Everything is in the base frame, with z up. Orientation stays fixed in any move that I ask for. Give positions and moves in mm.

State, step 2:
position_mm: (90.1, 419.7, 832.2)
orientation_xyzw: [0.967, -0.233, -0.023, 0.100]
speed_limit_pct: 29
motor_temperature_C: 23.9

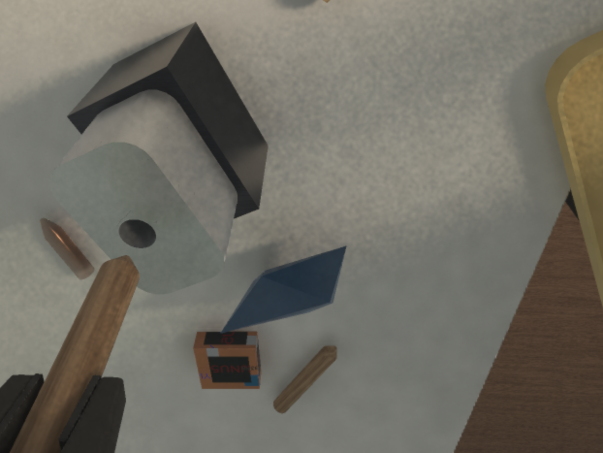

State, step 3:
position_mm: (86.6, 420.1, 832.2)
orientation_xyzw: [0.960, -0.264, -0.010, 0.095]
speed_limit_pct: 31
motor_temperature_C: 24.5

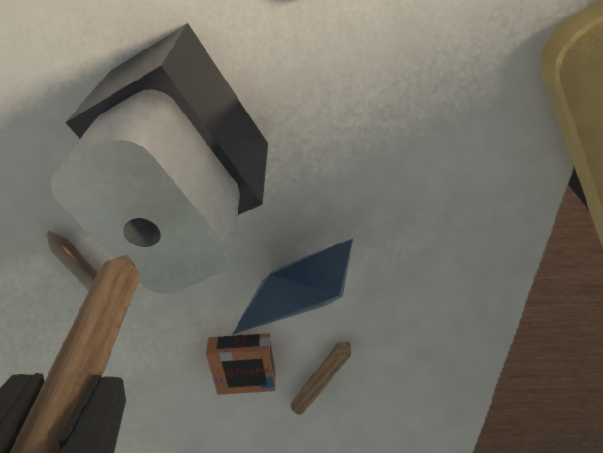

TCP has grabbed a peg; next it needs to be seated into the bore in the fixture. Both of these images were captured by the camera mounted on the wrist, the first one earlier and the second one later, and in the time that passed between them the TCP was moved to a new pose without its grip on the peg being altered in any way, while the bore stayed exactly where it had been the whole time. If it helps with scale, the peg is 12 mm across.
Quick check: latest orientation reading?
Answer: [0.960, -0.264, -0.010, 0.095]
